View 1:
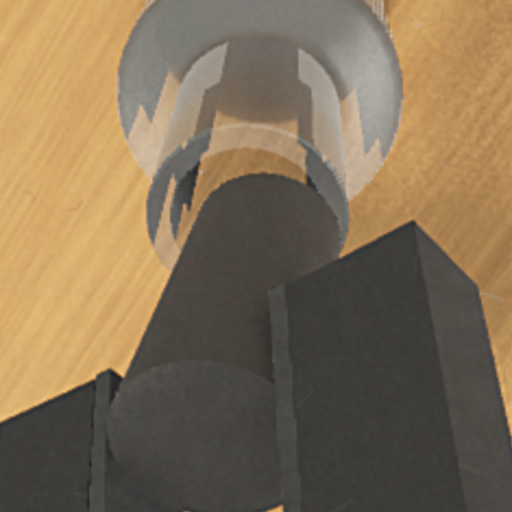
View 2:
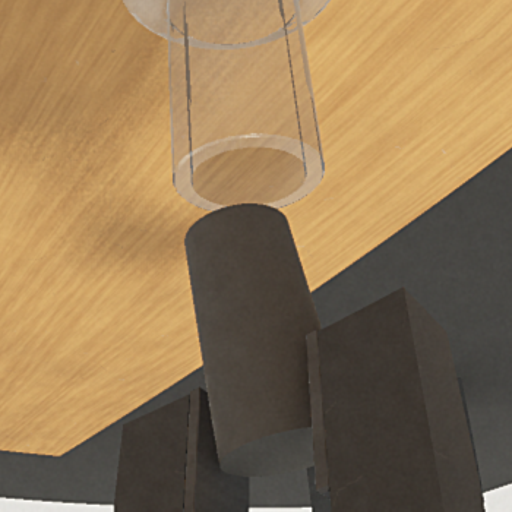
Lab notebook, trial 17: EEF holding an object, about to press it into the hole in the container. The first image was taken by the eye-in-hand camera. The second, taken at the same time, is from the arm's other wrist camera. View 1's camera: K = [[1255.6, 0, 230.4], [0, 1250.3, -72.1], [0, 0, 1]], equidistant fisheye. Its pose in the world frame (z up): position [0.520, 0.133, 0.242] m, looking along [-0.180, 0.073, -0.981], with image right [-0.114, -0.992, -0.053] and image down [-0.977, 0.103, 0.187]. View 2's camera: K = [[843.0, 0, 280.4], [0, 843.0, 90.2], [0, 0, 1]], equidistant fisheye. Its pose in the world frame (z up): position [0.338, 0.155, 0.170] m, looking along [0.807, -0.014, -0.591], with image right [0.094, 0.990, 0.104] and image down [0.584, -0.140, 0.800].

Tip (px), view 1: (268, 237)
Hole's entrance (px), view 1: (247, 219)
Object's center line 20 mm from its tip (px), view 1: (240, 335)
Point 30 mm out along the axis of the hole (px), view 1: (234, 337)
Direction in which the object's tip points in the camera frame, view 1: [0.16, -0.29, 0.94]
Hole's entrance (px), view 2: (249, 178)
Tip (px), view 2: (236, 235)
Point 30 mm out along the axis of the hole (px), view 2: (266, 350)
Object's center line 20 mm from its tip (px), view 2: (262, 344)
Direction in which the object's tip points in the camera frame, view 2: [-0.22, -0.72, 0.66]
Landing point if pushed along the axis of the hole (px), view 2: (232, 185)
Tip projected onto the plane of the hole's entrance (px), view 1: (269, 205)
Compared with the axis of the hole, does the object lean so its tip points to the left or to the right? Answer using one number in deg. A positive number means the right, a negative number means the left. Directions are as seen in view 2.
-7
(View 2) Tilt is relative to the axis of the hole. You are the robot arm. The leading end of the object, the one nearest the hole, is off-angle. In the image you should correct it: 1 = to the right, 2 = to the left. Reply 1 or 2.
1
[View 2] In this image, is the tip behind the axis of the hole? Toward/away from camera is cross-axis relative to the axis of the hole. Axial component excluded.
Yes
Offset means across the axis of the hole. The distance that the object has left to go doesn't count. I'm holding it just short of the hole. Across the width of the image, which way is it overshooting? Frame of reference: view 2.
To the left.
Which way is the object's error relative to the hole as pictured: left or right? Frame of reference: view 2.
Left
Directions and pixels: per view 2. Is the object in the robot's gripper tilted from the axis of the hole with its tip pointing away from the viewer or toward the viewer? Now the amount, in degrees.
6° away
